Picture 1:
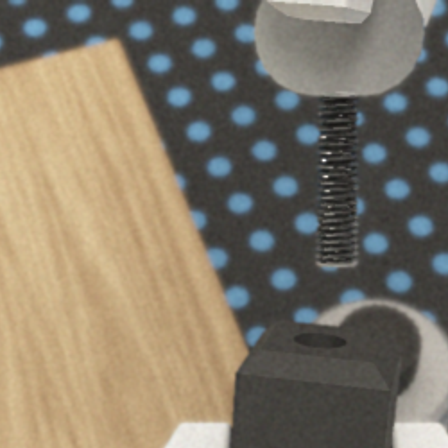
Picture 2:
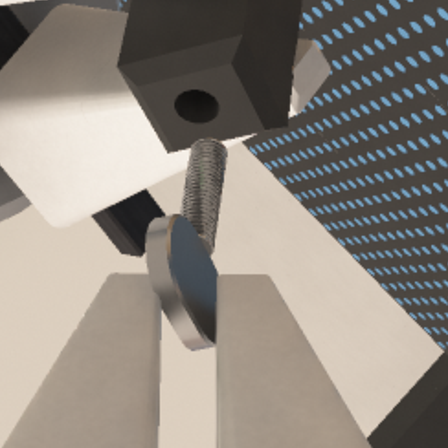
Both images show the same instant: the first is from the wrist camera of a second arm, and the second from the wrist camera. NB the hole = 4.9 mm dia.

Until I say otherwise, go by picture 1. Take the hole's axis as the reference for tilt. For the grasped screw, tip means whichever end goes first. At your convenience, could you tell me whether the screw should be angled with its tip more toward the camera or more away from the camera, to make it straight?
Away

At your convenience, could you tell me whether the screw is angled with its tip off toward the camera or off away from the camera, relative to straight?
Toward

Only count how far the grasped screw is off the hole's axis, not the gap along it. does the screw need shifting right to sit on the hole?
no

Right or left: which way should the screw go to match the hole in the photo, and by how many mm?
Left, 1 mm

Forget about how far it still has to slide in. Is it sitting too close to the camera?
No

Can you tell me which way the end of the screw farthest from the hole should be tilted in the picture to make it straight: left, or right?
Right

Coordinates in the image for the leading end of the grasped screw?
(336, 264)

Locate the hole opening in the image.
(319, 340)

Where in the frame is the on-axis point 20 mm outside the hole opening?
(338, 109)

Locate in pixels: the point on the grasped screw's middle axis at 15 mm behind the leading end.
(339, 88)

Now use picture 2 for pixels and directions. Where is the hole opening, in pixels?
(196, 106)

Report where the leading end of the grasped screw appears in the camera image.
(209, 151)

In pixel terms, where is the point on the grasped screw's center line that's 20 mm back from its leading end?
(187, 287)

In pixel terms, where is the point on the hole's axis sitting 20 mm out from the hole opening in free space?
(173, 246)

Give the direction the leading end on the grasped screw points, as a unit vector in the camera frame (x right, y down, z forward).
[0.12, -0.75, 0.65]

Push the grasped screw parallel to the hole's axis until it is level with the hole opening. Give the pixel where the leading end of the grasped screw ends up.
(216, 108)

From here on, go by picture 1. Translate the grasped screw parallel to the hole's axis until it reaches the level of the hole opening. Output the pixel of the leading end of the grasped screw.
(330, 336)

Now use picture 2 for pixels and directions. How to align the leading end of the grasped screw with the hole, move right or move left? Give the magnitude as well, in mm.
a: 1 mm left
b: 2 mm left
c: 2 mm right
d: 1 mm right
b

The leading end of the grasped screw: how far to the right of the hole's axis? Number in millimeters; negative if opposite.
2
